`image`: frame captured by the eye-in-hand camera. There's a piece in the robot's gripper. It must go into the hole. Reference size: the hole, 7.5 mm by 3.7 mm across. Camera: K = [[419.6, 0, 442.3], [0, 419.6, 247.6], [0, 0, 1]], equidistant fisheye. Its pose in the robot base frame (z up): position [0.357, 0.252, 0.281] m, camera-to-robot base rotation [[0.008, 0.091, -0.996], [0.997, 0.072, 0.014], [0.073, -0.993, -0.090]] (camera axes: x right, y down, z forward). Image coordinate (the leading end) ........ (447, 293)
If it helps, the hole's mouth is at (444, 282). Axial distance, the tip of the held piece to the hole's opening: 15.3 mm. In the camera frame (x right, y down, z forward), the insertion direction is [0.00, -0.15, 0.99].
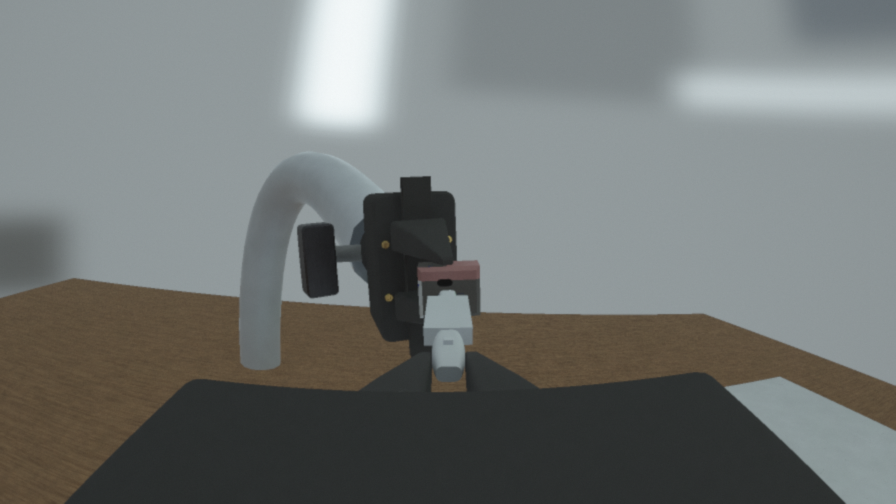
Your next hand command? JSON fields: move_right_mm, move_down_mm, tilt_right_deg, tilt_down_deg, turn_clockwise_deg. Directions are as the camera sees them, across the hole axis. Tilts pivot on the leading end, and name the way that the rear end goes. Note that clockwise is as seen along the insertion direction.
{"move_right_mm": -1.2, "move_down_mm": -1.1, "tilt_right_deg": 1, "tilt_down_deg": -3, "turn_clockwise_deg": -1}

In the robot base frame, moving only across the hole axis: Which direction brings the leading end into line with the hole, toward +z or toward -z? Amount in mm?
+z, 1 mm

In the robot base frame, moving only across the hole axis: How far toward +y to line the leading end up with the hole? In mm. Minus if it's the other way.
-1

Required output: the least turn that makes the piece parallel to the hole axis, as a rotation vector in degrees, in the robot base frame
[0, -3, 0]

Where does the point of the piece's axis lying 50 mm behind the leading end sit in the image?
(448, 338)

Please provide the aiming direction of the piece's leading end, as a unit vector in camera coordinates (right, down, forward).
[0.01, -0.20, 0.98]

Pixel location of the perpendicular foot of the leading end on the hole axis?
(445, 290)

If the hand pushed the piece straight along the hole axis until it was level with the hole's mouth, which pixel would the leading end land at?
(447, 284)
